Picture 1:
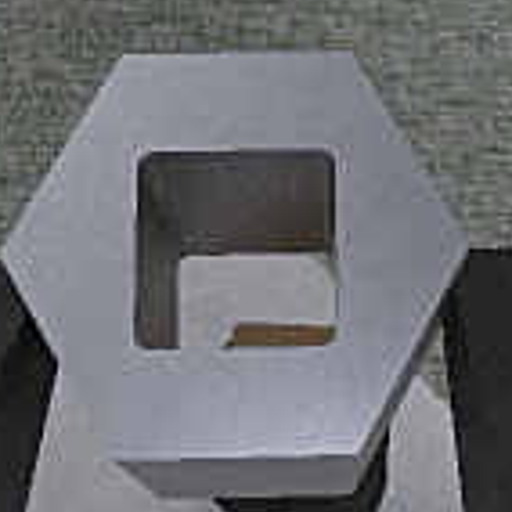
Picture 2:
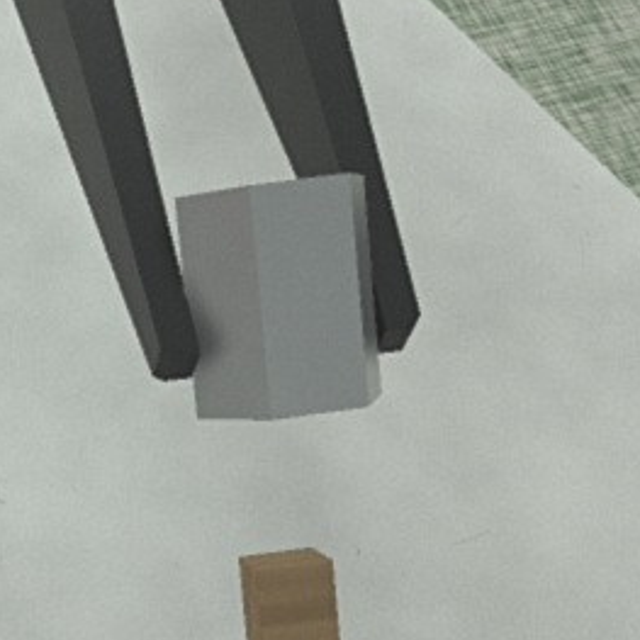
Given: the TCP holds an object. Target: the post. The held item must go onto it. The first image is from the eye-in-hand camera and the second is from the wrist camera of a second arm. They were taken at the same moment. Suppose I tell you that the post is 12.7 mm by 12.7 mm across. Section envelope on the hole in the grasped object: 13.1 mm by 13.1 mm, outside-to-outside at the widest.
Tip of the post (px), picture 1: (294, 391)
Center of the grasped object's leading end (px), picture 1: (256, 332)
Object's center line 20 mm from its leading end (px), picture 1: (246, 289)
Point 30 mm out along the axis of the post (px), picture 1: (287, 344)
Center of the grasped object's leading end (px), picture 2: (290, 408)
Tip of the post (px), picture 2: (284, 558)
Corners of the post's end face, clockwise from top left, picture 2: (237, 556), (311, 547), (334, 560), (256, 570)
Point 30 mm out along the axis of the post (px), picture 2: (267, 376)
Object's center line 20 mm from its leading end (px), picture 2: (278, 283)
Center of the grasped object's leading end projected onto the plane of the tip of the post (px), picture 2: (304, 558)
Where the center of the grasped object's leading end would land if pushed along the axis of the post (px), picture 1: (266, 372)
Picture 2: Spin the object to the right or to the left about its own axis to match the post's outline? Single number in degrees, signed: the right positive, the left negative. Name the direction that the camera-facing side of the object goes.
-4
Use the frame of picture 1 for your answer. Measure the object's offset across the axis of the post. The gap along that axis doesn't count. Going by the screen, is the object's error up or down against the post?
The error is up on the screen.
